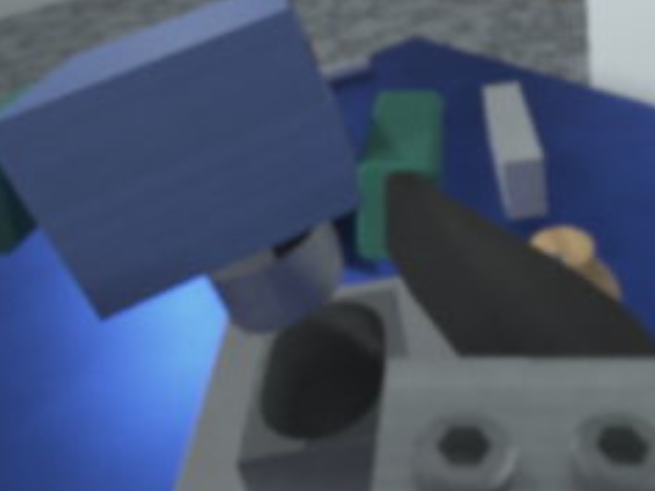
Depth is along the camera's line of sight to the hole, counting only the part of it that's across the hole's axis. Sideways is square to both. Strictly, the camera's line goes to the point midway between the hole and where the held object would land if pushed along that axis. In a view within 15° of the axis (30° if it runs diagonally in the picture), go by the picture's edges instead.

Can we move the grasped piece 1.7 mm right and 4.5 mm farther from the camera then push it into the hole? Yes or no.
No. That move goes the wrong way. Tilt the grasped piece's back end 10° right and 10° closer to the camera, pivoting on its lower end. Turn it 12° clockwise, as seen from its back end. Shift the grasped piece 1.7 mm right and 4.5 mm closer to the camera. Then push it straight in.

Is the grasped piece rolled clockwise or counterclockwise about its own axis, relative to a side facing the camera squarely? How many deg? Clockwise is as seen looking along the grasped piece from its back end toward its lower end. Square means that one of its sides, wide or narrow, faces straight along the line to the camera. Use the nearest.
clockwise, 10°

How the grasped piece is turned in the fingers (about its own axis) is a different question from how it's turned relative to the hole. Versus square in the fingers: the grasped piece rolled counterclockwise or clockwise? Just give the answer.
counterclockwise

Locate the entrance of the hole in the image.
(325, 363)

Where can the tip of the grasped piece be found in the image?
(289, 281)

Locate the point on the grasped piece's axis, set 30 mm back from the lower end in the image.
(195, 99)

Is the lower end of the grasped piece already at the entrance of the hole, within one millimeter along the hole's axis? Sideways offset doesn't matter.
no

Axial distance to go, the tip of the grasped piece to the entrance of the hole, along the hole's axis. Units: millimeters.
13.1 mm
